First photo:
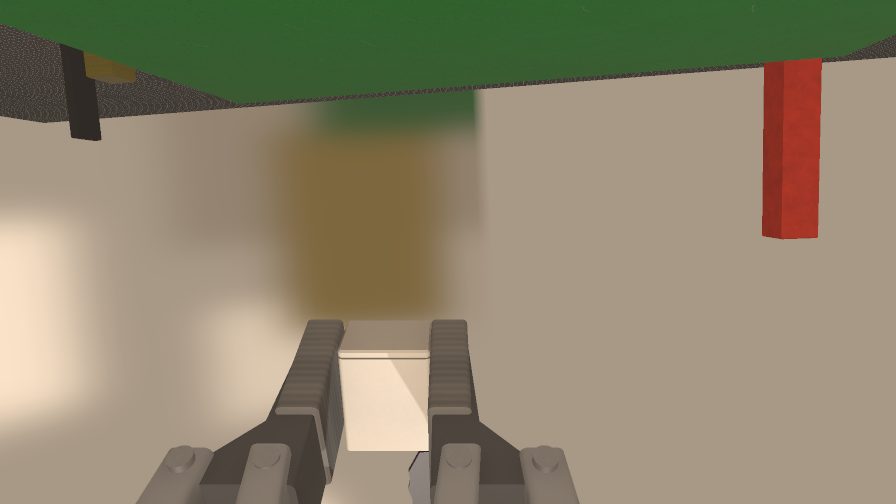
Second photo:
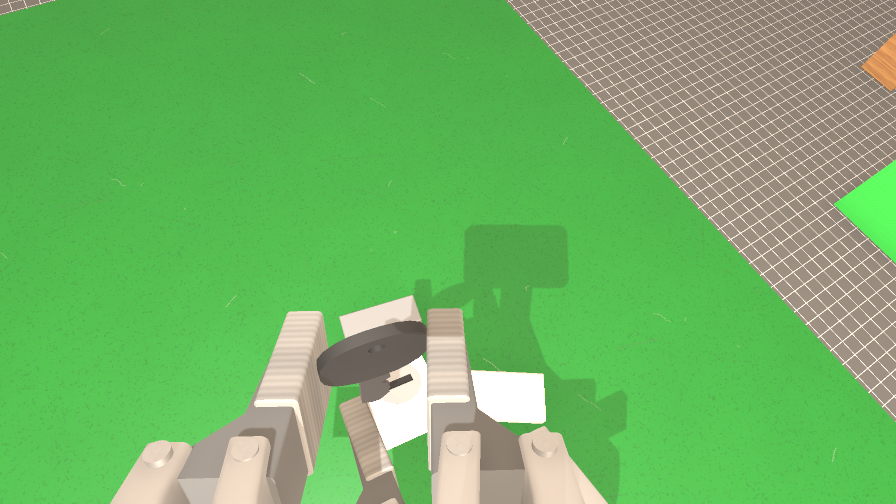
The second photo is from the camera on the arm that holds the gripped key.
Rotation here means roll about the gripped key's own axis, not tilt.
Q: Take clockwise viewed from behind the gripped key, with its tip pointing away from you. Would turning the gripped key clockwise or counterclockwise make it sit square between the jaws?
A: Clockwise

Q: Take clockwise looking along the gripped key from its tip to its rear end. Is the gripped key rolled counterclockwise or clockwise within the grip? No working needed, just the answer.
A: Clockwise

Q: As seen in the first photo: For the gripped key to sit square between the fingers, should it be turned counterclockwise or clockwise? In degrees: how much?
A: 20° counterclockwise
